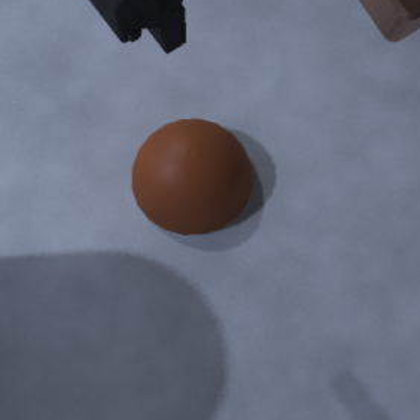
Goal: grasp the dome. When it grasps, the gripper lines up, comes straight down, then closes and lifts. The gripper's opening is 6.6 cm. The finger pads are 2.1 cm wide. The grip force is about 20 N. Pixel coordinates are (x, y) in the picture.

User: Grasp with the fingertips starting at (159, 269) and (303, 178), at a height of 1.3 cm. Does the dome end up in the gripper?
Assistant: No
